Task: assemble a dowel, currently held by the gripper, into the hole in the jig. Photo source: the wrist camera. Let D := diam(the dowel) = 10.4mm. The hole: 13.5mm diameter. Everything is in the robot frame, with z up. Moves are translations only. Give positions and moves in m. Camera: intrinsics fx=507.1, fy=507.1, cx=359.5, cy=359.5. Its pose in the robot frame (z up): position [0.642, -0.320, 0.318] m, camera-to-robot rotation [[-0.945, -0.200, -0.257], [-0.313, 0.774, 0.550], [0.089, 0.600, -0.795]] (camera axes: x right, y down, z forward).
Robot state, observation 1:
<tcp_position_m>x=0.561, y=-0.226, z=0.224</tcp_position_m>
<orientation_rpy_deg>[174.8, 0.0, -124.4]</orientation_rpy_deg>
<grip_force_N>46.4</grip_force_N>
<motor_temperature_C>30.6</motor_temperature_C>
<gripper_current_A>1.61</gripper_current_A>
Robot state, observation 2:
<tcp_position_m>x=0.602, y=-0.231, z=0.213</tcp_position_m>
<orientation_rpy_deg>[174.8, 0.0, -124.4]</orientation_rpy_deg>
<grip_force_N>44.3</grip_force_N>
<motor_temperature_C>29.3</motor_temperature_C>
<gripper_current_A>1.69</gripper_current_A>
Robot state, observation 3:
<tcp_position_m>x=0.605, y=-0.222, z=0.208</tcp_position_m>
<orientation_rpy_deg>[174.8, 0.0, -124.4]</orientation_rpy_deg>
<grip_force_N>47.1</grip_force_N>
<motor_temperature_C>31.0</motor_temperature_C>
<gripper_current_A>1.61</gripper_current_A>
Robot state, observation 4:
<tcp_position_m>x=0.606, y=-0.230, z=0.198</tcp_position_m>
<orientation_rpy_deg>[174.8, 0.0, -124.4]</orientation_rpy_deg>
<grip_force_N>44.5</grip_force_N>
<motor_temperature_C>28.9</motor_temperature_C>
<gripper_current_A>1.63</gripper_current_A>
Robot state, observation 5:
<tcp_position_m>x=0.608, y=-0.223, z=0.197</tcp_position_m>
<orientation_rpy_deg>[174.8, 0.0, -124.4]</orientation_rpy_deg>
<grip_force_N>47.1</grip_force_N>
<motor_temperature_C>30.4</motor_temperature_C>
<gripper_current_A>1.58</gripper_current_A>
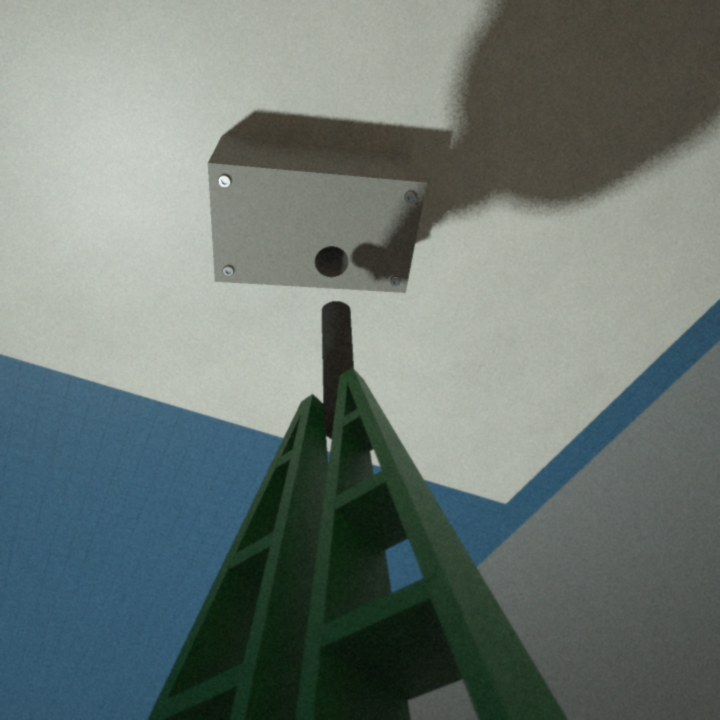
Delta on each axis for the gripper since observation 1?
x=0.047, y=0.003, z=-0.027
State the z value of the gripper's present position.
0.197
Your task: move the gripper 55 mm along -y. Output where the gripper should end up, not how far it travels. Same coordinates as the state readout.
x=0.608, y=-0.278, z=0.197
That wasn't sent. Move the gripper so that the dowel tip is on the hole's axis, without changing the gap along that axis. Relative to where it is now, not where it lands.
x=0.001, y=-0.003, z=0.000
